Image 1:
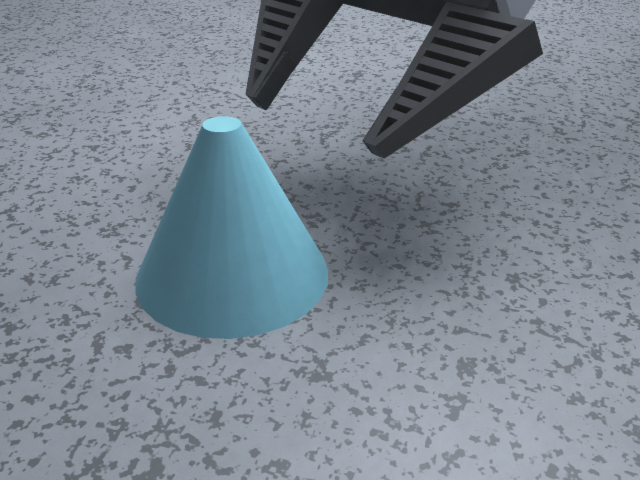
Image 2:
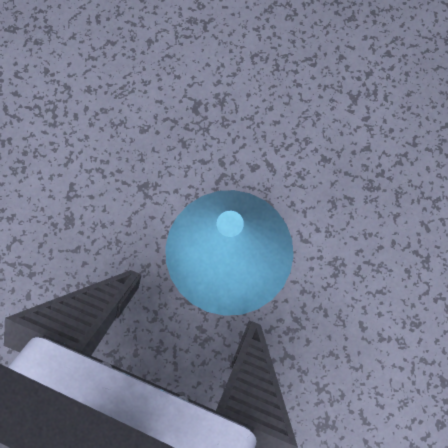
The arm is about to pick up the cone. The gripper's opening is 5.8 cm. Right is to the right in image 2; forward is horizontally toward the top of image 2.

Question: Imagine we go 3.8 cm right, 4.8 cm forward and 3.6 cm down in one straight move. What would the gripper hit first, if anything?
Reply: The cone
